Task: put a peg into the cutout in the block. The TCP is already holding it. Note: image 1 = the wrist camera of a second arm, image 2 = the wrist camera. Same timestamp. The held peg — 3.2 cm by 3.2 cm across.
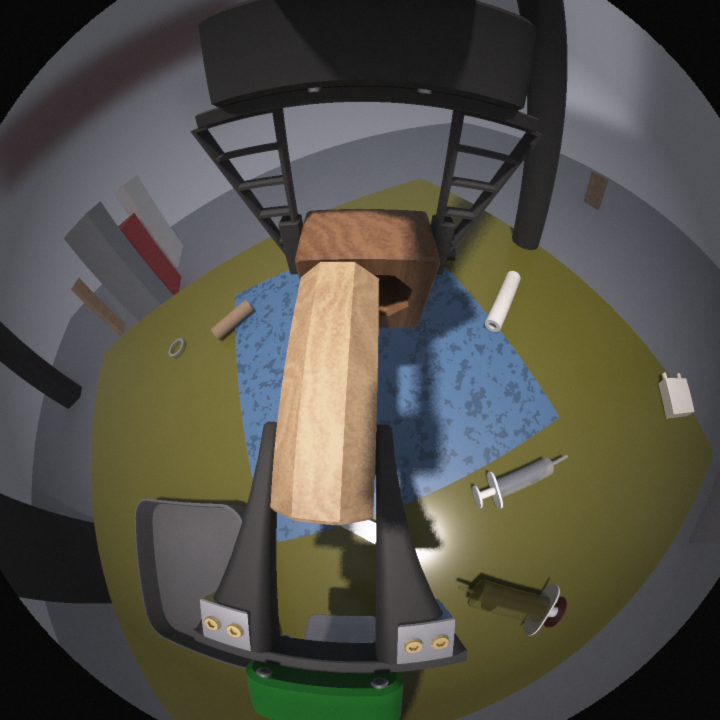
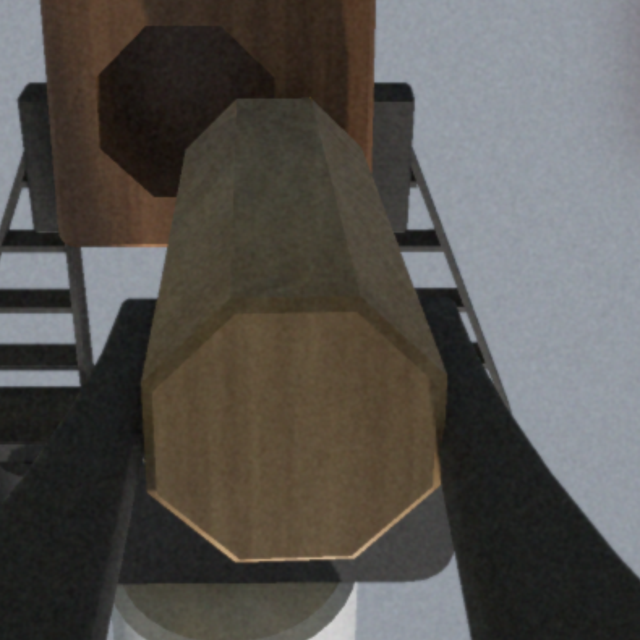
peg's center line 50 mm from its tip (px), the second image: (283, 290)
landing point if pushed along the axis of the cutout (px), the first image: (340, 281)
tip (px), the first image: (340, 285)

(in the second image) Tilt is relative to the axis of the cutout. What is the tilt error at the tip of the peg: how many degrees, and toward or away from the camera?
1.7° away from the camera

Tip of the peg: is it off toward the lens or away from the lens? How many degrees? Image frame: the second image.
Away from the lens, 1.7°
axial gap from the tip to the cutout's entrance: 2.3 mm
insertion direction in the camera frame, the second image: [-0.01, -0.34, 0.94]

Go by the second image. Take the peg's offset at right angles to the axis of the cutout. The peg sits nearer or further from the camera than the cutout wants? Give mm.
Further, 9.2 mm.
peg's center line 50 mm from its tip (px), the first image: (330, 401)
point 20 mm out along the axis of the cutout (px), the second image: (175, 146)
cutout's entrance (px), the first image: (376, 297)

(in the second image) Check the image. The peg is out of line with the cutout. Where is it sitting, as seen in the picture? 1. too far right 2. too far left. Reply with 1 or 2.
1

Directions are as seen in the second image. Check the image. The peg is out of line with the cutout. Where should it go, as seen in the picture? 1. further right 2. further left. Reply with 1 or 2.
2
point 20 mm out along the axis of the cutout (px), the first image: (377, 334)
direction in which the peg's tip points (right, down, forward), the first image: [0.04, -0.91, 0.41]
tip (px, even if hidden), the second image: (274, 180)
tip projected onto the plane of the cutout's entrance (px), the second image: (274, 176)

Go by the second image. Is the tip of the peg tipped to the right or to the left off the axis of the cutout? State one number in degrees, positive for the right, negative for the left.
-2.0
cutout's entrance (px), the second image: (186, 113)
